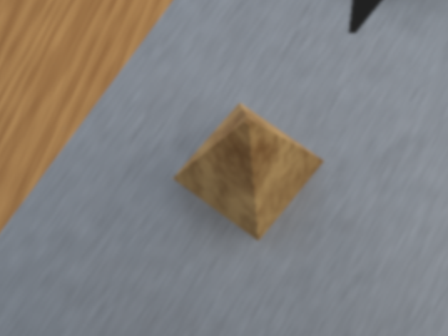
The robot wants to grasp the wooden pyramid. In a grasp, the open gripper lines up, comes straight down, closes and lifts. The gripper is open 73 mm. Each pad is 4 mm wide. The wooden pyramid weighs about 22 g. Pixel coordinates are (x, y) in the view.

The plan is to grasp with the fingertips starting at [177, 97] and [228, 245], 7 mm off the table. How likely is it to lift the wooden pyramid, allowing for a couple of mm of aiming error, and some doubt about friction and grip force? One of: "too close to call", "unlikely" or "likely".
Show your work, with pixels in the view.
Way in: clear.
The fingers overlap it by 14 mm from their tips.
They meet a corner or a slope.
That's too steep for friction to hold.
Answer: unlikely
